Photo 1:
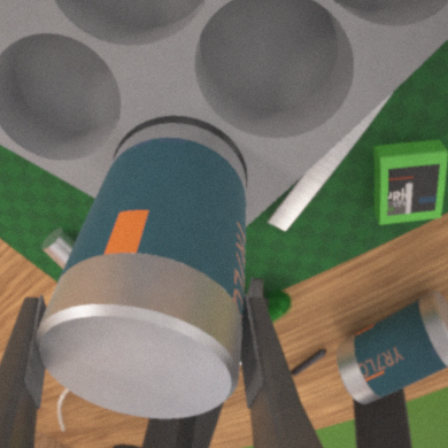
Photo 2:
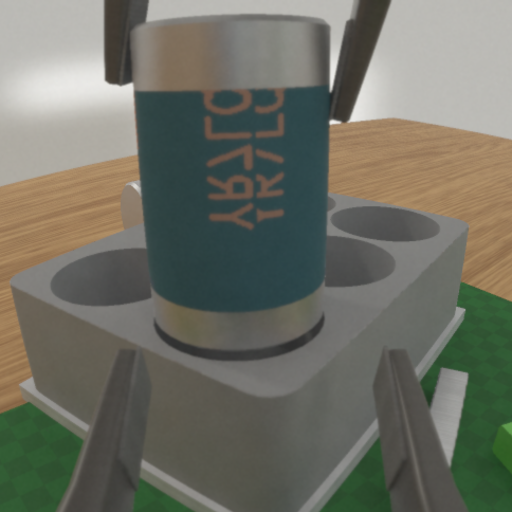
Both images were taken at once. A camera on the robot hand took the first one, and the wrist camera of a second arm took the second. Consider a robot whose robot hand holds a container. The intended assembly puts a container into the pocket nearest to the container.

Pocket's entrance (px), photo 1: (178, 177)
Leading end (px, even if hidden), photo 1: (178, 181)
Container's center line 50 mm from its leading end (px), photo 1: (161, 256)
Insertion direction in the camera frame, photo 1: [0.18, -0.72, 0.67]
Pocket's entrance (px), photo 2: (238, 314)
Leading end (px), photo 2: (238, 309)
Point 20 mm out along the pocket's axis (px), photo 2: (237, 264)
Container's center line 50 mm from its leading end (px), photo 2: (234, 176)
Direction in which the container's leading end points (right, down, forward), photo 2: [0.01, 0.88, 0.48]
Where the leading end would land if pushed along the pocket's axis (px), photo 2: (238, 315)
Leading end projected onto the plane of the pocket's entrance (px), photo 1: (178, 178)

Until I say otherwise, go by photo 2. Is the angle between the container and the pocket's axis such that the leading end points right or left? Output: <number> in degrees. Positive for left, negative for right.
0

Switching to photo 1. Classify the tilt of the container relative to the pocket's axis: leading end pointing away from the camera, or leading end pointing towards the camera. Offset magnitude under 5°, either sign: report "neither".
neither
